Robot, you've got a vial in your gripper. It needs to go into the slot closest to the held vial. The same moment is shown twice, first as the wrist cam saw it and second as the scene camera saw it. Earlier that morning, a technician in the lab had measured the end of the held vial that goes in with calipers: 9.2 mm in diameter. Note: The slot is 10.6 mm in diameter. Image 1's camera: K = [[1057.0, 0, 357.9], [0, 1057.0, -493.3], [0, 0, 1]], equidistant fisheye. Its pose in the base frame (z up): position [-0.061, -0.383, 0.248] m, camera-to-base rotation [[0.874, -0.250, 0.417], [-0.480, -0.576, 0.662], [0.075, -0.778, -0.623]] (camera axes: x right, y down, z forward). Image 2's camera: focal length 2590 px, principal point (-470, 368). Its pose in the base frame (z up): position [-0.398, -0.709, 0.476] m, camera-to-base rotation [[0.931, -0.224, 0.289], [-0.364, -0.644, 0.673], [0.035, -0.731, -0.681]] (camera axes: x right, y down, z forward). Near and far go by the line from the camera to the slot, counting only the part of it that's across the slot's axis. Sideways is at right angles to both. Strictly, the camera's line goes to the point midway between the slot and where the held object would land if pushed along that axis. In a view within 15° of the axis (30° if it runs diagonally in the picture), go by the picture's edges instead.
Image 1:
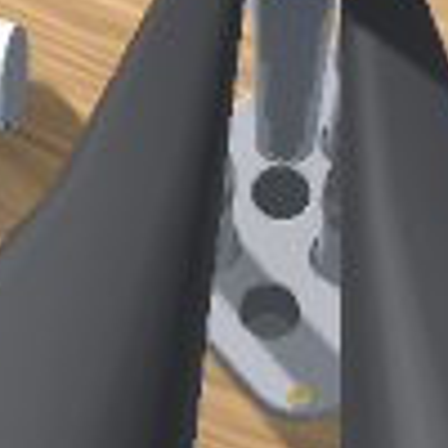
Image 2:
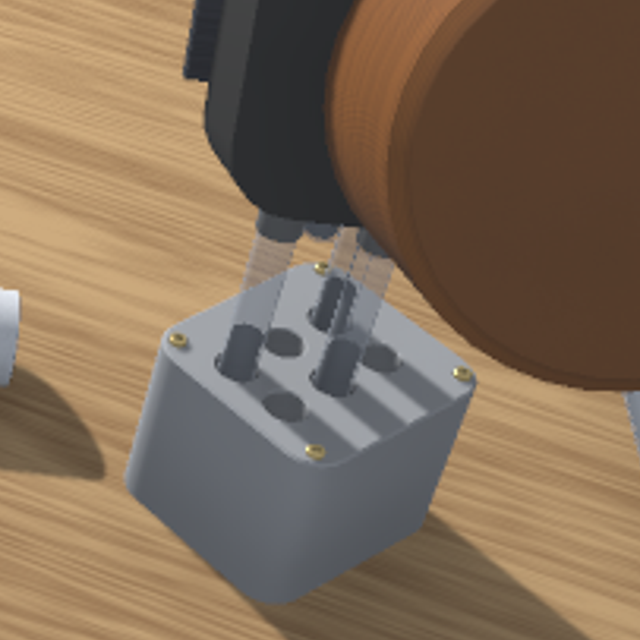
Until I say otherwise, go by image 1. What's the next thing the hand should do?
It's lined up and straight, so guide it straight in.
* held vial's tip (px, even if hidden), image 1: (285, 140)
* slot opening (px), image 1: (282, 193)
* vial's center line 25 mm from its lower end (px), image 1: (288, 87)
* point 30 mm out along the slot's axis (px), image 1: (284, 149)
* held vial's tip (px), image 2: (319, 231)
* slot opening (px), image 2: (284, 342)
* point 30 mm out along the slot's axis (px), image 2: (313, 250)
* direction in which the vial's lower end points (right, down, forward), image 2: [-0.04, 0.73, 0.68]
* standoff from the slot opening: 36.0 mm
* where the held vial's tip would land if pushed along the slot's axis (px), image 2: (284, 343)
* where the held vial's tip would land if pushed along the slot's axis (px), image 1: (282, 193)
